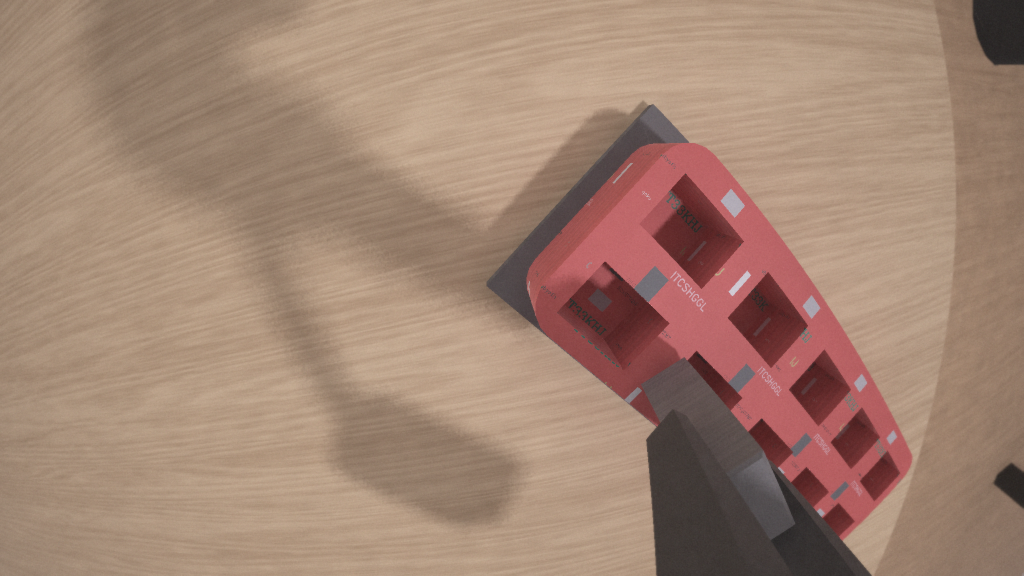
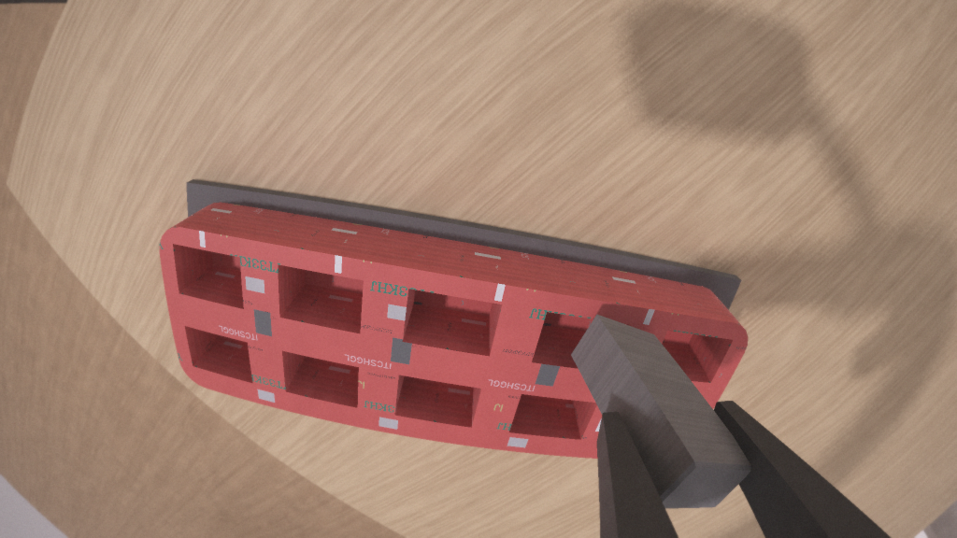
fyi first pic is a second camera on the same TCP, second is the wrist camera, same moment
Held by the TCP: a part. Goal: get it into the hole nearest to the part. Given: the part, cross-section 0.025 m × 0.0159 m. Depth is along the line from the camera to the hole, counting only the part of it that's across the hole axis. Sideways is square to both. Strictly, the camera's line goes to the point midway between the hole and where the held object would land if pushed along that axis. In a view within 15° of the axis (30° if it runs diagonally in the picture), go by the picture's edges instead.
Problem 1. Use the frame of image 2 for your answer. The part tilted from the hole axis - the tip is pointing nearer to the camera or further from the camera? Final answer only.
nearer
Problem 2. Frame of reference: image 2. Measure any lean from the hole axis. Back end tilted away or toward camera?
away
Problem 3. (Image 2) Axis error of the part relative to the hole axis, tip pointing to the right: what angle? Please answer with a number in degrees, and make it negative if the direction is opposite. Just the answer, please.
-7.8
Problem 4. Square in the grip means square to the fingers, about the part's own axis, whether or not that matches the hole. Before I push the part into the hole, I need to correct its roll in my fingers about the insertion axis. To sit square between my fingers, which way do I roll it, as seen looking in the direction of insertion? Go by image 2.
Counterclockwise
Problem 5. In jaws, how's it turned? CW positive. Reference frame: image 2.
+25.0°
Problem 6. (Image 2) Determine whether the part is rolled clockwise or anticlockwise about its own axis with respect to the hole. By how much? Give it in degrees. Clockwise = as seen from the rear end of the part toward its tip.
clockwise, 14.5 degrees
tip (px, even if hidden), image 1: (679, 399)
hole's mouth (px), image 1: (699, 397)
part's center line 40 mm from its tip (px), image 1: (720, 463)
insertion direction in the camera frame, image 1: [-0.06, -0.28, 0.96]
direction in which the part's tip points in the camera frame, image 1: [0.07, -0.18, 0.98]
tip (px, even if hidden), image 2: (612, 342)
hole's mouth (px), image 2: (581, 344)
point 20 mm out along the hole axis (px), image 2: (593, 382)
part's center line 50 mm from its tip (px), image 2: (686, 456)
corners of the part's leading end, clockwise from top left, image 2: (596, 315), (649, 334), (627, 366), (573, 351)
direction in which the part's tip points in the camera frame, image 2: [-0.14, -0.44, 0.89]
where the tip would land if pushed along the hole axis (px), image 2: (609, 335)
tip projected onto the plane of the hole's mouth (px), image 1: (674, 393)
